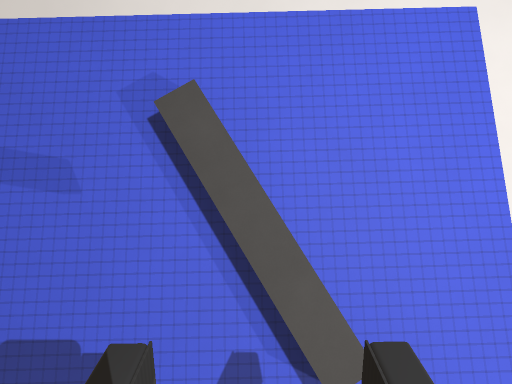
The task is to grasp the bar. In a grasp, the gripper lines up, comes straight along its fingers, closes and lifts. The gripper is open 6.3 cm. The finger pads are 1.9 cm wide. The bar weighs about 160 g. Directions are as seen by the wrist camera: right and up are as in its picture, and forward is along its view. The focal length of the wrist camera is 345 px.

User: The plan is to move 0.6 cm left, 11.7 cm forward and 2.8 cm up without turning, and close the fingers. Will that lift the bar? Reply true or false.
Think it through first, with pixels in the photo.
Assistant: Open fingertips: (198, 230) and (296, 230)
Their height above the table: 1.5 cm
Way in: a finger hits the bar at (300, 254).
Answer: false
